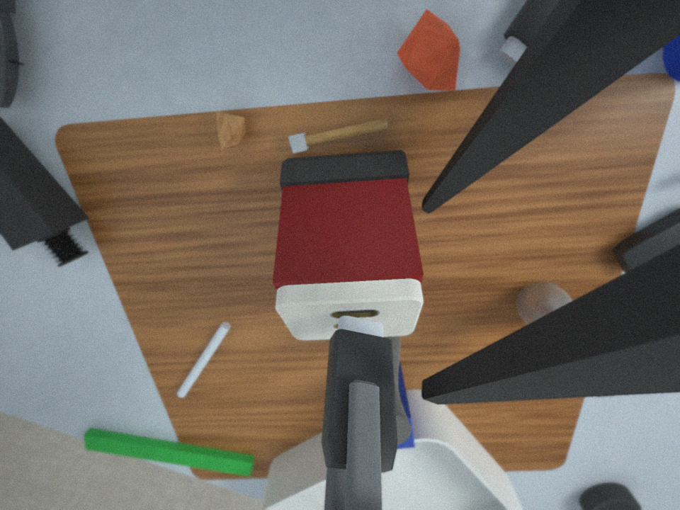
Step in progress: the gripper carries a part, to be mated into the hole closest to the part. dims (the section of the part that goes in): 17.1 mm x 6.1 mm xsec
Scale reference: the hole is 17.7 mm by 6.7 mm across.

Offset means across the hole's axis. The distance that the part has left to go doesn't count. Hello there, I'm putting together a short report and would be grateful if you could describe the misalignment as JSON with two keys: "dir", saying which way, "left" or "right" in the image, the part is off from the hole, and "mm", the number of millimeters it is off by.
{"dir": "right", "mm": 2.2}

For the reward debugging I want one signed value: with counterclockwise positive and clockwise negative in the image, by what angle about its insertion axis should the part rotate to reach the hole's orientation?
22°

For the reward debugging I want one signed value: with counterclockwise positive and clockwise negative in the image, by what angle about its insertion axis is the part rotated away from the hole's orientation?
-22°

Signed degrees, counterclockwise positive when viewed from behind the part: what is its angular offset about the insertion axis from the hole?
-22

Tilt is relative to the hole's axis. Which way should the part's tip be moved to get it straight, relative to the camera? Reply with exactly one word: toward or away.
toward

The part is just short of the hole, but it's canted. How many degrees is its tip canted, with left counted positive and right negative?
-3°

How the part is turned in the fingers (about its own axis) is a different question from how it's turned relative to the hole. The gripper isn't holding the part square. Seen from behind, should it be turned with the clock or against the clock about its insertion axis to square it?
It should be turned with the clock.

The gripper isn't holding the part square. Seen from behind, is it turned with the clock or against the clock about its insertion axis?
It's turned against the clock.
